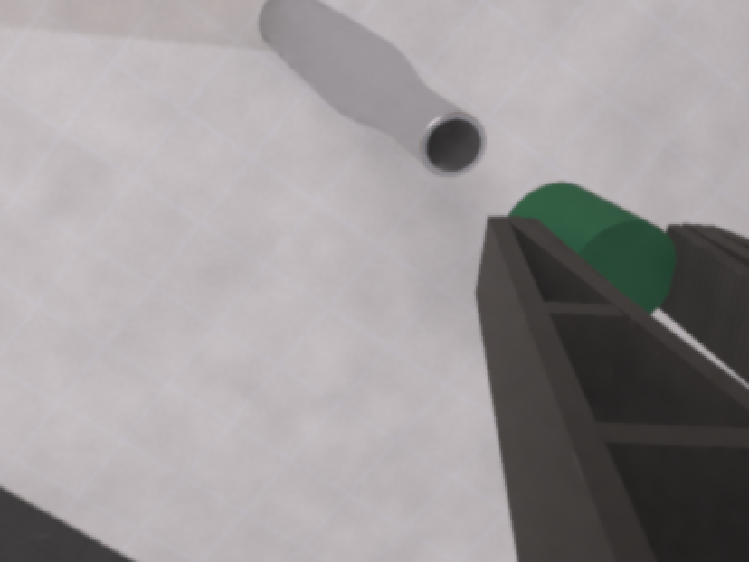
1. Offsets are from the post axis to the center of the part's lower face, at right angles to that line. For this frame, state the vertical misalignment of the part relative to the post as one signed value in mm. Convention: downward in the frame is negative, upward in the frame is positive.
-2 mm
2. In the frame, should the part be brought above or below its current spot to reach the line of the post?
Above
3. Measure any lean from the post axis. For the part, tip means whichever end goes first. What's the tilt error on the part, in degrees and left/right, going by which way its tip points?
9° left
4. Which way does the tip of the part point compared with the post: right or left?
Left
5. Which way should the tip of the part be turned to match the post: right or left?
Right
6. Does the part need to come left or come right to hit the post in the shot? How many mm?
Right, 1 mm
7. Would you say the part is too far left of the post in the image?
Yes
